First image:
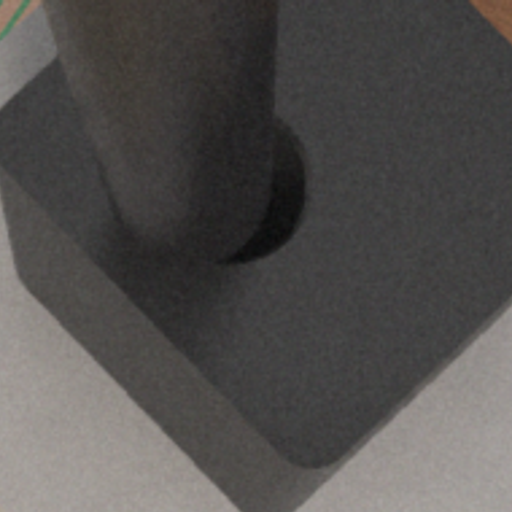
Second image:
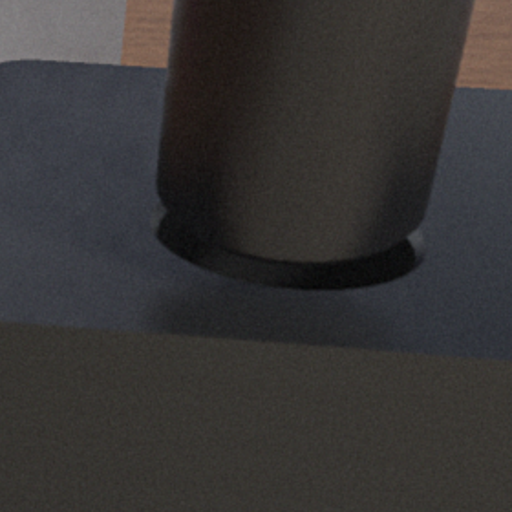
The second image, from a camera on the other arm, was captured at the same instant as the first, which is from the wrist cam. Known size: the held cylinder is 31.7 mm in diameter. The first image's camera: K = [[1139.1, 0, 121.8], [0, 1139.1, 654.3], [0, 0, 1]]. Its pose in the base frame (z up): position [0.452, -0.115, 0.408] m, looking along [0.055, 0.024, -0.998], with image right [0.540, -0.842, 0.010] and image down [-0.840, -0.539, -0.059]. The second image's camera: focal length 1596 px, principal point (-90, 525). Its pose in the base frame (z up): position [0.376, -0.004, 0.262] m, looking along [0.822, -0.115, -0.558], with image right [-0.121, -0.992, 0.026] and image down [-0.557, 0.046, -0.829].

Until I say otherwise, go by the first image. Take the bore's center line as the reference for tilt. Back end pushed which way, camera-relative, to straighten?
Away from the camera.
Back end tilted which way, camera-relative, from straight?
Toward the camera.
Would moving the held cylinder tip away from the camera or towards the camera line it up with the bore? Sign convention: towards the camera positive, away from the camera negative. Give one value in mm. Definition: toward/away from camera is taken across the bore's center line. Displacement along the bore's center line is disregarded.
-6.9
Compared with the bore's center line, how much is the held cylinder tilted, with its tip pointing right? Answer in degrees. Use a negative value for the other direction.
6
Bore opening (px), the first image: (228, 182)
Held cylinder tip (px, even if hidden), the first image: (190, 190)
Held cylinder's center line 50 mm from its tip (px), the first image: (172, 66)
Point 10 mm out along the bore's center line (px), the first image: (233, 158)
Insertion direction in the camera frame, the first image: [-0.01, 0.06, 1.00]
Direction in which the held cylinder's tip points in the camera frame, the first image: [0.11, -0.02, 0.99]
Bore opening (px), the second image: (286, 231)
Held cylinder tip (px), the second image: (288, 201)
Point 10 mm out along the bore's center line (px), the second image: (299, 155)
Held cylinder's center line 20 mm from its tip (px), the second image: (313, 43)
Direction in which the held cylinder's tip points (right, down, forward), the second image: [0.02, 0.74, 0.67]
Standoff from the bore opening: 7.9 mm
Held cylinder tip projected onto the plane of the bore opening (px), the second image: (277, 262)
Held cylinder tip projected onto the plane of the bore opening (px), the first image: (187, 208)
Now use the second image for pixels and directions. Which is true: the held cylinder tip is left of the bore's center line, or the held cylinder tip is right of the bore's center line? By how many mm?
Left, 0.4 mm
